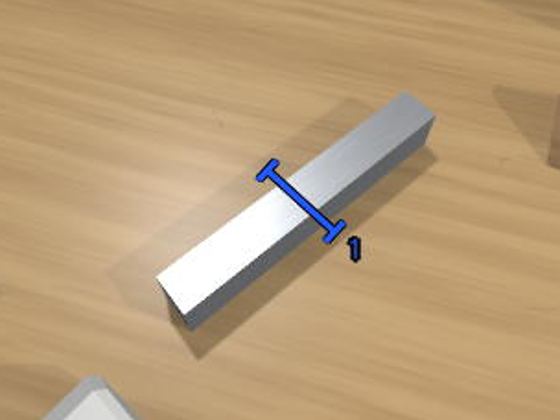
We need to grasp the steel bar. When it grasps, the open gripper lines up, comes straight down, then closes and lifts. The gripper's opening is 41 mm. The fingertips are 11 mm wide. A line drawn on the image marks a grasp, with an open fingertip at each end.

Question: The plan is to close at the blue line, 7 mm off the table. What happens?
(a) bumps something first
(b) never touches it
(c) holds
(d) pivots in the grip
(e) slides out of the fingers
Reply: c
